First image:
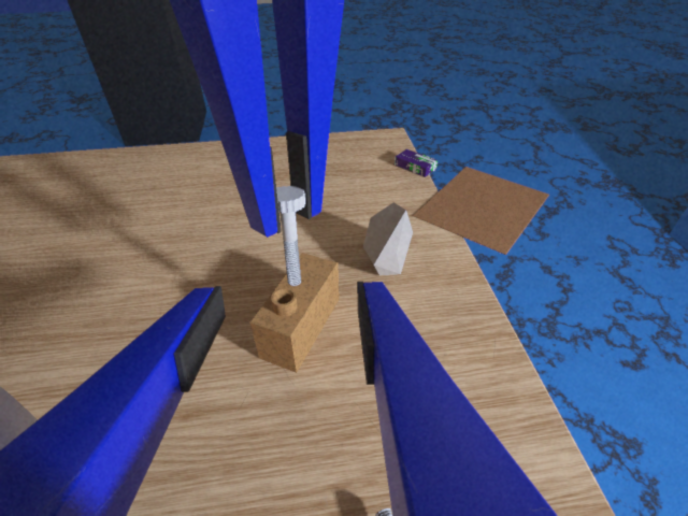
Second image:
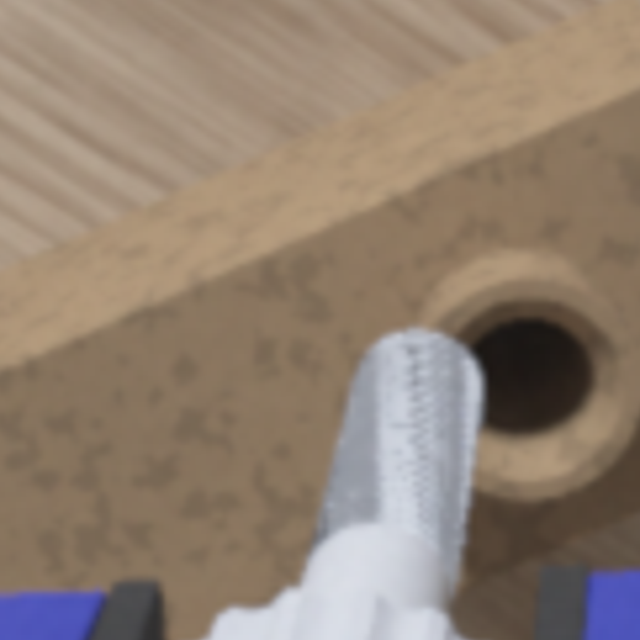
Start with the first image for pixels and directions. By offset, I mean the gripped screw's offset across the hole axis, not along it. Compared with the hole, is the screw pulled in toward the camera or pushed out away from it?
Pushed out

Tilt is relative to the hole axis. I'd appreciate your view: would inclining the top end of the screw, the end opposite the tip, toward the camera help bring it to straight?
Yes

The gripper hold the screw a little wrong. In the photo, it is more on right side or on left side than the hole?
Right side
